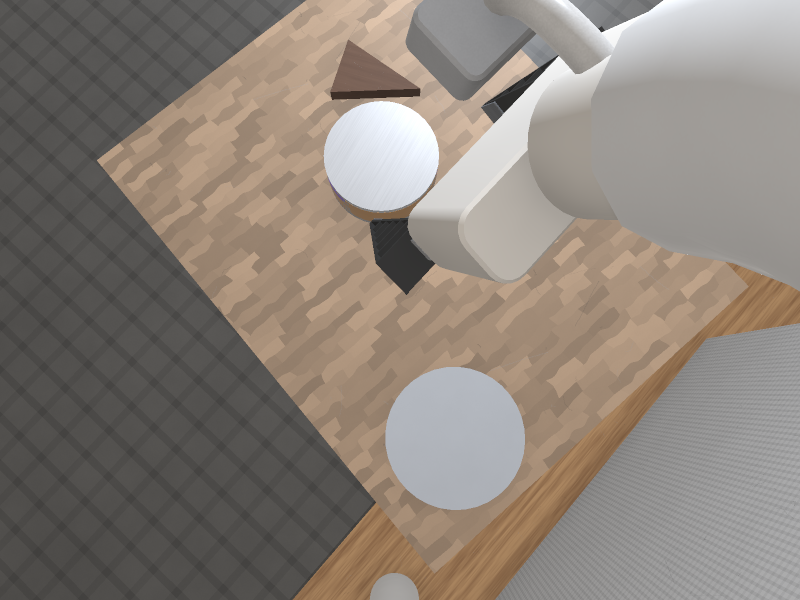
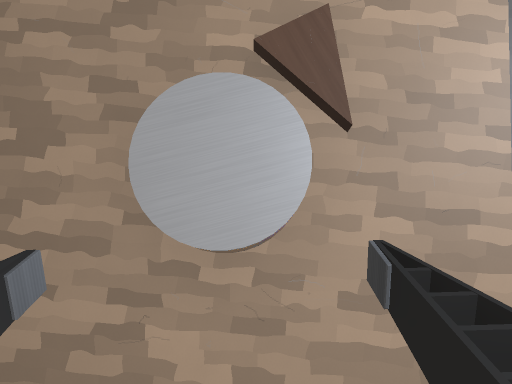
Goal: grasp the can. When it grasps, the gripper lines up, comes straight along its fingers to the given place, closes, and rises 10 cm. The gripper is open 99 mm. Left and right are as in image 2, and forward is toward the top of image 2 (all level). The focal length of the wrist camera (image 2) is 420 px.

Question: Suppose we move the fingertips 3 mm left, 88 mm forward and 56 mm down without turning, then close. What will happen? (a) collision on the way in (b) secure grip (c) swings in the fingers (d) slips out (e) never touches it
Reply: d

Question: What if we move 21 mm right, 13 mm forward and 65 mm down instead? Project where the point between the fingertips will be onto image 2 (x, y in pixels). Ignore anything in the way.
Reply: [268, 238]

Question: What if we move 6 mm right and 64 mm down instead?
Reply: [234, 265]

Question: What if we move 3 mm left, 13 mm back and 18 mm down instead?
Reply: [203, 303]

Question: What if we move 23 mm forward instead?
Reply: [207, 190]

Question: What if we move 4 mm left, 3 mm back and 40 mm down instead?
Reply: [207, 272]

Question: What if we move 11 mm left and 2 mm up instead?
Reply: [169, 265]

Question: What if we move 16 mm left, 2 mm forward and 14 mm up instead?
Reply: [142, 258]

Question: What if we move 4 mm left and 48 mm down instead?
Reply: [210, 265]
